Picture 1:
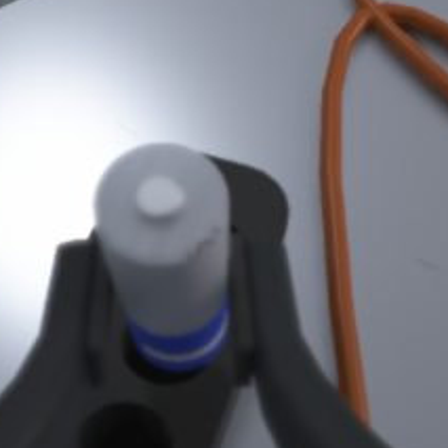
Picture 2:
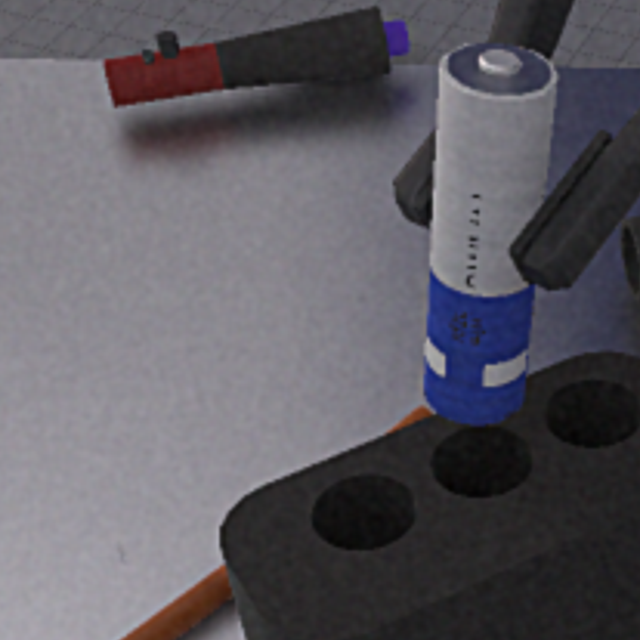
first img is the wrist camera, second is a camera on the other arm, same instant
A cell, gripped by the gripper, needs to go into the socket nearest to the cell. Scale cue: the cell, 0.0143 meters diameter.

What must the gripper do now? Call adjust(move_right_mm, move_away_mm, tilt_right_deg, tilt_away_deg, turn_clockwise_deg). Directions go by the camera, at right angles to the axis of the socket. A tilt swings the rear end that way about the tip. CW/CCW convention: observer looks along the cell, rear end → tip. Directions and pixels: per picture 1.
adjust(-2.1, 1.6, 3, 8, 0)
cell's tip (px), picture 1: (179, 328)
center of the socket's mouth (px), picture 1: (166, 343)
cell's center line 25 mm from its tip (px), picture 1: (171, 277)
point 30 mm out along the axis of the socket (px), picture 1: (165, 262)
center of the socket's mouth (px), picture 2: (482, 461)
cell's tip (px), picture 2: (473, 395)
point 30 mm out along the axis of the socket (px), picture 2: (466, 298)
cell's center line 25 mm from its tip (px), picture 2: (485, 244)
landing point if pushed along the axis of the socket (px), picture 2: (478, 449)
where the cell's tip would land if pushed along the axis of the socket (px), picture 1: (179, 352)
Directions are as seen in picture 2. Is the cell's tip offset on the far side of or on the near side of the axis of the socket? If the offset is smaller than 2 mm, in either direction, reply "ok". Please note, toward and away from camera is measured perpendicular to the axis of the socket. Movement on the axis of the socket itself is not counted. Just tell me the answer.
far side
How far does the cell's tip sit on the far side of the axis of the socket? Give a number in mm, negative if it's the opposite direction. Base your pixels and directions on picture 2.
2.6
